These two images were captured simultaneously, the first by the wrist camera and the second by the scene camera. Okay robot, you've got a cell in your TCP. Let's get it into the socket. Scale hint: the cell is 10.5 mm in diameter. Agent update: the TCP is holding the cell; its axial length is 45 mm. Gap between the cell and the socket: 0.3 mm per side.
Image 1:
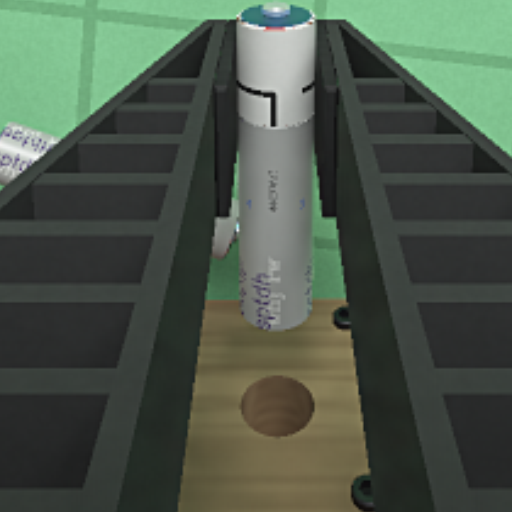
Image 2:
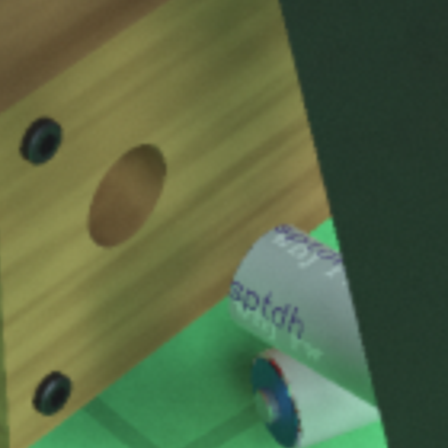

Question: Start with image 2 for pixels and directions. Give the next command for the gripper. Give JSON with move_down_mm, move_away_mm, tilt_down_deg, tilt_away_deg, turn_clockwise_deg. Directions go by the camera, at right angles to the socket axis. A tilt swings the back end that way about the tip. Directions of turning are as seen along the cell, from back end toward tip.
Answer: {"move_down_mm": 0.2, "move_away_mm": -0.1, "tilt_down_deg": 0, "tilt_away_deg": 0, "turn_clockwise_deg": 0}
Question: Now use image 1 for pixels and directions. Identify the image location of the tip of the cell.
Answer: (275, 306)
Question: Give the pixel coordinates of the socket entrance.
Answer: (277, 404)
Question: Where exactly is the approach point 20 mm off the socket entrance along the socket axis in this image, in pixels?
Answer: (277, 287)
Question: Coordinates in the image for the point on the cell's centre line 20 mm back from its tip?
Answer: (275, 180)
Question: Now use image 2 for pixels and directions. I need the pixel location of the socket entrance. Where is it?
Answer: (127, 196)
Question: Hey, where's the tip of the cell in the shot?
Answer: (262, 273)
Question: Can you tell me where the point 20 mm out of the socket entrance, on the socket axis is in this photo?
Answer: (287, 290)
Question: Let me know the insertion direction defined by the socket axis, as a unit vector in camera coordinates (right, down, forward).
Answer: [-0.72, -0.42, 0.55]
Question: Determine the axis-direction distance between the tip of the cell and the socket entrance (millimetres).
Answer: 17
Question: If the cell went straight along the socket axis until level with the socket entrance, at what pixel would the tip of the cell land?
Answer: (128, 194)
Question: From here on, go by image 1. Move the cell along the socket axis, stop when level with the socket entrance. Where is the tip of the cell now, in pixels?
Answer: (276, 405)
